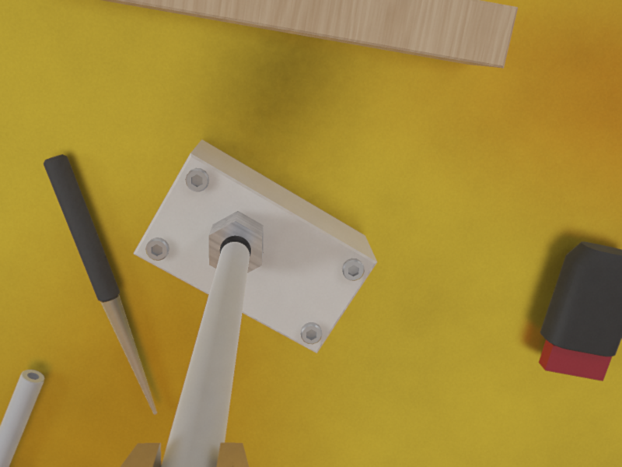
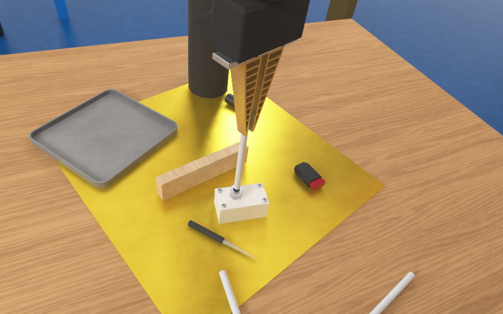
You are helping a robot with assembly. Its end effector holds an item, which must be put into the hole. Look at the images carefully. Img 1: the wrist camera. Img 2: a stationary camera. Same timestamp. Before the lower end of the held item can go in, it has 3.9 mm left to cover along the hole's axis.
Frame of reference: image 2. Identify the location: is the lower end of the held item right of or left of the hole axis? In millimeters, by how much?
right, 0.3 mm

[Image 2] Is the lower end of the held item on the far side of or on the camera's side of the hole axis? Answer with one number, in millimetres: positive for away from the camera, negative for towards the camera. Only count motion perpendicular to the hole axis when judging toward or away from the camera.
-0.1

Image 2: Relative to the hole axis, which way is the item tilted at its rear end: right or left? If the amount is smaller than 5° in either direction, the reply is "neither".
neither

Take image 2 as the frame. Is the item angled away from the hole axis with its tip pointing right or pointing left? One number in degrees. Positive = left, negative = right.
0

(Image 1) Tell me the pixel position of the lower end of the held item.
[235, 255]

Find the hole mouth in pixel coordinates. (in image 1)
[235, 250]

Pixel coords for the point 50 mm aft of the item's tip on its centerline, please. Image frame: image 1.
[219, 329]

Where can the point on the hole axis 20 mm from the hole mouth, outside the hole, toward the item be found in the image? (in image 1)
[230, 274]

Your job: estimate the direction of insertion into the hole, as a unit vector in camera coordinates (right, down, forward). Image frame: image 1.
[-0.05, -0.27, 0.96]

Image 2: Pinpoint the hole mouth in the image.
[236, 189]

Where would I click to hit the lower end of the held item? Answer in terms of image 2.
[237, 187]

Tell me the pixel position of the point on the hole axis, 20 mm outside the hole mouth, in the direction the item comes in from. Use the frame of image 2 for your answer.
[238, 178]

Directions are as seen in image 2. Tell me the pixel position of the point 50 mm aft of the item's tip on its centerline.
[240, 160]

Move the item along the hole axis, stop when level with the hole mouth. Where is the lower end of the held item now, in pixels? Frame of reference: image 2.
[236, 189]

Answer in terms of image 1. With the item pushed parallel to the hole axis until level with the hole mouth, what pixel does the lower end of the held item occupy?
[235, 251]
